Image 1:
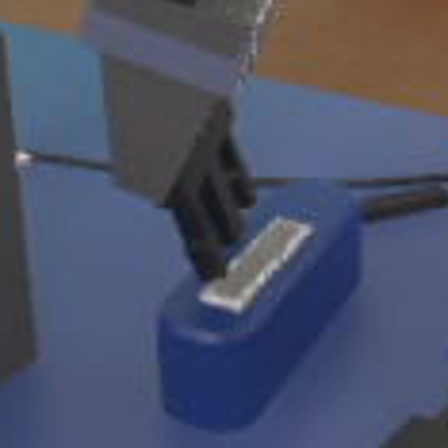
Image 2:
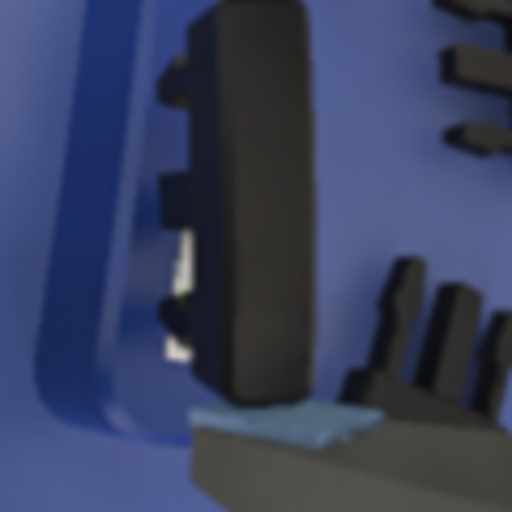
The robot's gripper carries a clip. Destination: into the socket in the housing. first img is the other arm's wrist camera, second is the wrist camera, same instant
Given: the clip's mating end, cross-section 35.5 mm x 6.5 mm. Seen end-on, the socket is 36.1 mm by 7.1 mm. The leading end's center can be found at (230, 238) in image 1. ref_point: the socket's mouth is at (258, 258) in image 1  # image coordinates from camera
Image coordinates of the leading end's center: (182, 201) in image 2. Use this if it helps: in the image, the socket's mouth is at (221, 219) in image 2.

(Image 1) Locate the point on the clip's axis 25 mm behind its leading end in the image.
(195, 151)
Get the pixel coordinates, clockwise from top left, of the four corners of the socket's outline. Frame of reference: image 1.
(278, 220), (303, 226), (236, 300), (208, 292)
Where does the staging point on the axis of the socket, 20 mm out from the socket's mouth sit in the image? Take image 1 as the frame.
(256, 182)
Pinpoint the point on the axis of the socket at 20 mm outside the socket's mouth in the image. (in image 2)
(307, 198)
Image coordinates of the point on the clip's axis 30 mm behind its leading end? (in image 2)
(251, 200)
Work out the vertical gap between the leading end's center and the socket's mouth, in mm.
3.0 mm
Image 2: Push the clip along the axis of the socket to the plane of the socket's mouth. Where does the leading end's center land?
(171, 204)
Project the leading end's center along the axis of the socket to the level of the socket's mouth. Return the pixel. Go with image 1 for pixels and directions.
(230, 249)
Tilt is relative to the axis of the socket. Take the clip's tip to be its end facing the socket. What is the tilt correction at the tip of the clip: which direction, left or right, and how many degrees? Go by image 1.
Left, 17.1°
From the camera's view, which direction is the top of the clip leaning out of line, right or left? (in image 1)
Left
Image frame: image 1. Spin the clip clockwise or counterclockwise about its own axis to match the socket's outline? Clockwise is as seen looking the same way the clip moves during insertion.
Clockwise
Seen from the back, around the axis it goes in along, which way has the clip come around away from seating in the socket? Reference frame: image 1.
Counterclockwise
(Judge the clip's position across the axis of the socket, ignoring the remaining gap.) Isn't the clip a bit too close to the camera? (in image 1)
No
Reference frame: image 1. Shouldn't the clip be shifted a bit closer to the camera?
Yes
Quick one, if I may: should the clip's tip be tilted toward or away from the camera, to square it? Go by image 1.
Toward
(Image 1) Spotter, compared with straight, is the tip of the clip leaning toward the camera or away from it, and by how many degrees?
Away from the camera, 2.7°
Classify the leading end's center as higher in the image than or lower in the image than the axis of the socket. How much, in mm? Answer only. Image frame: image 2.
Higher, 3.6 mm
